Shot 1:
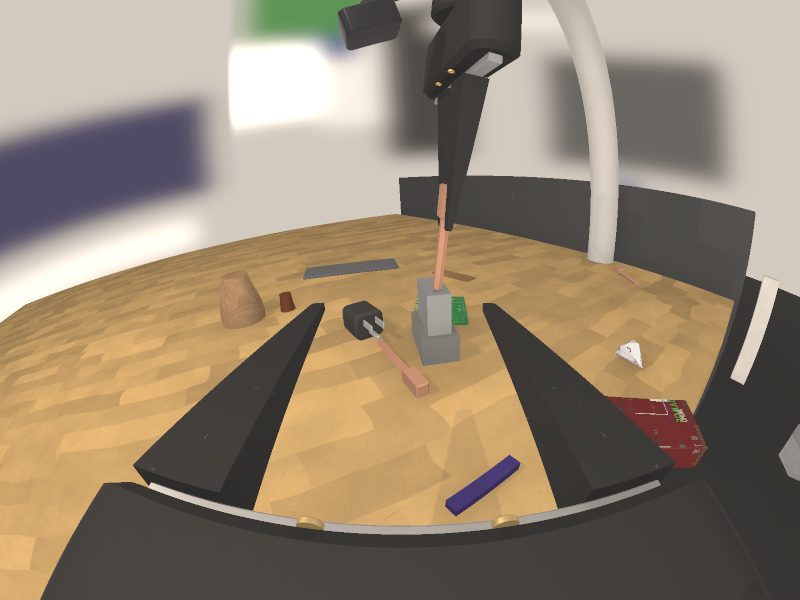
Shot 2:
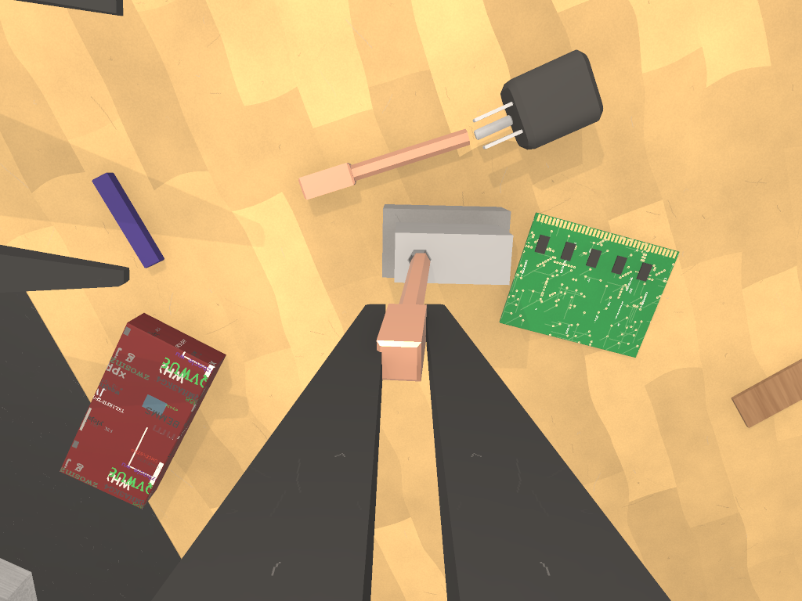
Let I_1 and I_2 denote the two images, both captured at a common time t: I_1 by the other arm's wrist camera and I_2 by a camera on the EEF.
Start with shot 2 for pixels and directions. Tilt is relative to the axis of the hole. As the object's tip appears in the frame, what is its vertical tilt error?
Tip tilted up
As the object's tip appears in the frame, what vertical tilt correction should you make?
Tip tilted down
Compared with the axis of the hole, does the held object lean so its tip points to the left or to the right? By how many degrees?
Right, 6°
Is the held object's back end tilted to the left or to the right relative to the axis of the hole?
Left
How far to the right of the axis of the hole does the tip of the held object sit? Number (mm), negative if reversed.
0
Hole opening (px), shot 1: (437,290)
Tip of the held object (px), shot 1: (437,287)
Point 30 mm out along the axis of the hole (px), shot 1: (436,255)
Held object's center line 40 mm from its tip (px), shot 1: (442,240)
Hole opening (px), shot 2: (419,260)
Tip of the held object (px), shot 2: (420,261)
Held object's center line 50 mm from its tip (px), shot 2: (410,309)
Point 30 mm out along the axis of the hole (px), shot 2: (422,276)
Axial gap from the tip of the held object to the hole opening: 2 mm
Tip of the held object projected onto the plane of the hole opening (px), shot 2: (420,260)
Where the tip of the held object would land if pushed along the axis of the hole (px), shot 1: (437,290)
